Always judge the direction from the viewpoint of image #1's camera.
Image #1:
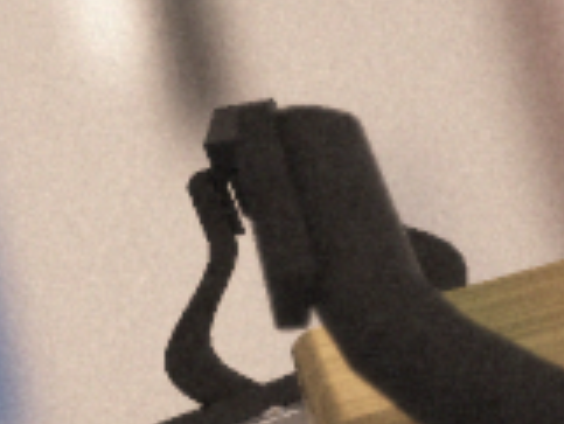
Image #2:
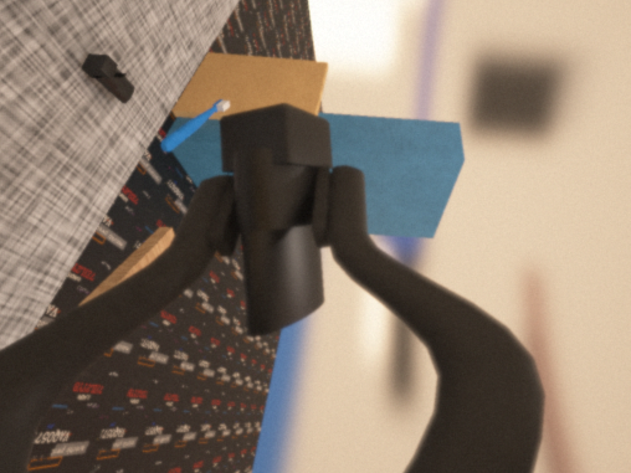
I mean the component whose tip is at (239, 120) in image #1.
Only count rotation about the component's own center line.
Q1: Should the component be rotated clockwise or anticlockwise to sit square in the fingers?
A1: Anticlockwise

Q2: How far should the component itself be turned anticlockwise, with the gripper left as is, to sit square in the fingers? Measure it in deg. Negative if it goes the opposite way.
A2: 22
